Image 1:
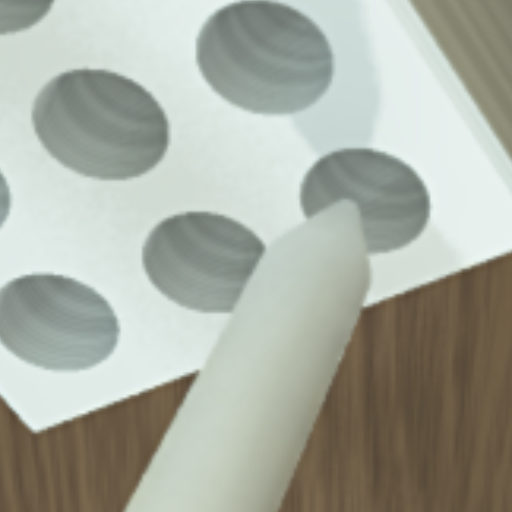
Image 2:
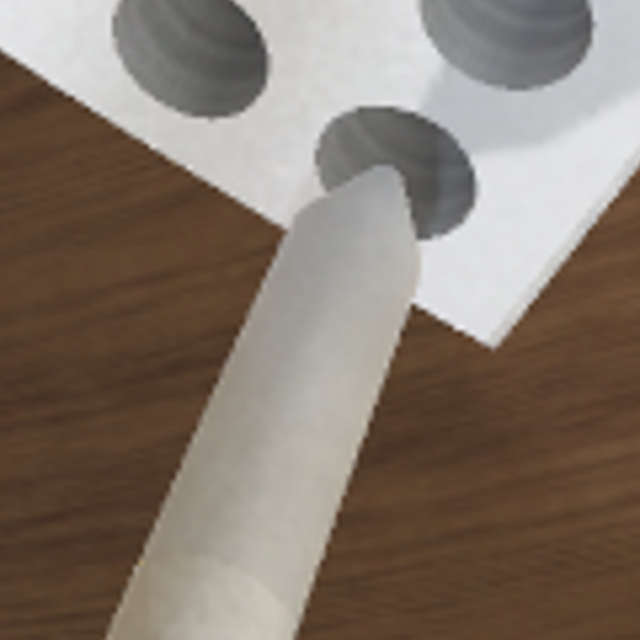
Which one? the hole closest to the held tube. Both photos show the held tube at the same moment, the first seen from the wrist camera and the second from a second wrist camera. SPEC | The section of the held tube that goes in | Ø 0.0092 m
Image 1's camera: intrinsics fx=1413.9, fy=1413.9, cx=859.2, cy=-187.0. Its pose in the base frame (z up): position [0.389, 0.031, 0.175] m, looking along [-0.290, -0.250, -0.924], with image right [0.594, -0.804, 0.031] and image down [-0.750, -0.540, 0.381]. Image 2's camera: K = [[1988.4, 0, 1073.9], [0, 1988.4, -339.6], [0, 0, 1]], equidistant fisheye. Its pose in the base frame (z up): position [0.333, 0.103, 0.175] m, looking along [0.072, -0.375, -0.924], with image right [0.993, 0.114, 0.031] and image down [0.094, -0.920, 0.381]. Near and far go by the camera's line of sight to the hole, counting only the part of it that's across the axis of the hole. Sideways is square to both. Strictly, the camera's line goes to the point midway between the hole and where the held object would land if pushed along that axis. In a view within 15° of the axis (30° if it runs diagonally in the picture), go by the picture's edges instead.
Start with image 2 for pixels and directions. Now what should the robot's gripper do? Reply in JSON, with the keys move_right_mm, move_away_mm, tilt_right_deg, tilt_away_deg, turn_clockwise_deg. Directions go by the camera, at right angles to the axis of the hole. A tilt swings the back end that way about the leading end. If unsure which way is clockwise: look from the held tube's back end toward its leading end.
{"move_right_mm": 0.5, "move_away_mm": 1.1, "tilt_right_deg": 0, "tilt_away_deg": 0, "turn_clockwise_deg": 0}
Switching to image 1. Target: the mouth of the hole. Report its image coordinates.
(365, 201)
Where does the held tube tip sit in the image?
(346, 209)
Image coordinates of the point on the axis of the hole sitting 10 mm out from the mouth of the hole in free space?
(330, 276)
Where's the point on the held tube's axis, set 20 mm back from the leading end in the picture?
(266, 376)
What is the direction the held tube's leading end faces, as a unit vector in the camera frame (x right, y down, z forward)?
[-0.03, -0.38, 0.92]
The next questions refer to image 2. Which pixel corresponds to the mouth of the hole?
(395, 174)
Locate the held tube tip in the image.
(386, 177)
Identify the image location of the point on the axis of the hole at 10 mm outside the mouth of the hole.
(358, 264)
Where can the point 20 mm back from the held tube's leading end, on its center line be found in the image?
(305, 372)
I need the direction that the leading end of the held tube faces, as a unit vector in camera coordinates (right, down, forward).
[-0.03, -0.38, 0.92]
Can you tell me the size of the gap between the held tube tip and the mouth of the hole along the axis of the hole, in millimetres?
2.0
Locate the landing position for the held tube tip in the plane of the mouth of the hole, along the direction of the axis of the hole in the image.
(393, 160)
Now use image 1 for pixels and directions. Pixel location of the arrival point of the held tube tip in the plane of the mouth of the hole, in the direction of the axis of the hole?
(352, 195)
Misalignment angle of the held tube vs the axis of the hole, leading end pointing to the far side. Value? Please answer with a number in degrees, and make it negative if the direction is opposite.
0.1
